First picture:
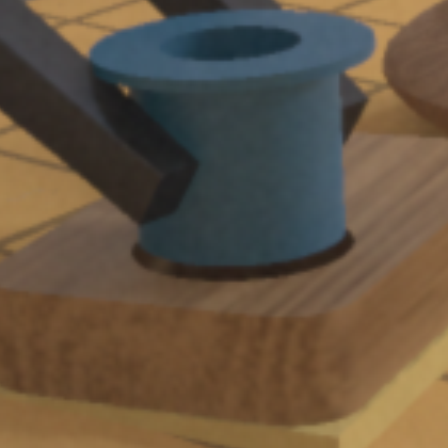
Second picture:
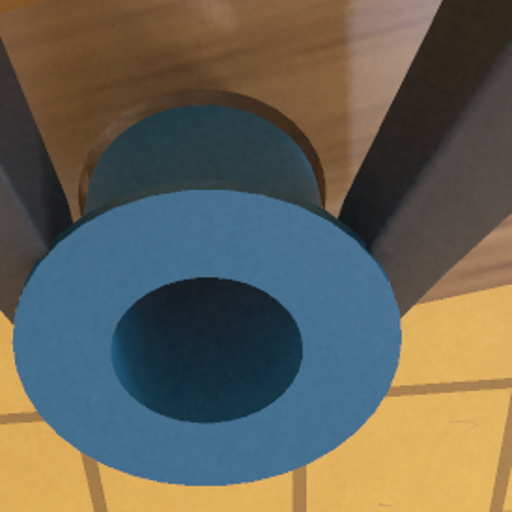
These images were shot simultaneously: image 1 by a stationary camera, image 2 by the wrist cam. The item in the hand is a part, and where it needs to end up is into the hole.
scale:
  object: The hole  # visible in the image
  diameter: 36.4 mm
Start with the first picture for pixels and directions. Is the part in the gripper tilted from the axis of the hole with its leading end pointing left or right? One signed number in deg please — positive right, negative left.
0

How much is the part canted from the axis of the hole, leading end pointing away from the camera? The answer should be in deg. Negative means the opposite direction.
0
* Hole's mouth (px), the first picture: [242, 245]
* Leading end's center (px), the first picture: [241, 232]
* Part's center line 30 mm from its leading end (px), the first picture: [231, 54]
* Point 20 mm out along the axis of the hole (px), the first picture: [235, 127]
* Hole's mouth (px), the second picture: [201, 201]
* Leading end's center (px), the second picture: [202, 208]
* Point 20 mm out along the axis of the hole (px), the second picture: [204, 282]
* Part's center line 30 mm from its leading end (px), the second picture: [206, 343]
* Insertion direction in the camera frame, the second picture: [0.00, -0.54, 0.84]
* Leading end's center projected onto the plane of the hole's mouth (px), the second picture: [202, 201]
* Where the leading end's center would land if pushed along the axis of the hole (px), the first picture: [242, 245]

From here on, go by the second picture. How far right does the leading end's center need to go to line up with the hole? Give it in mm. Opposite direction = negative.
0.0

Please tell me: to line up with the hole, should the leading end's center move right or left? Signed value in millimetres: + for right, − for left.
0.0
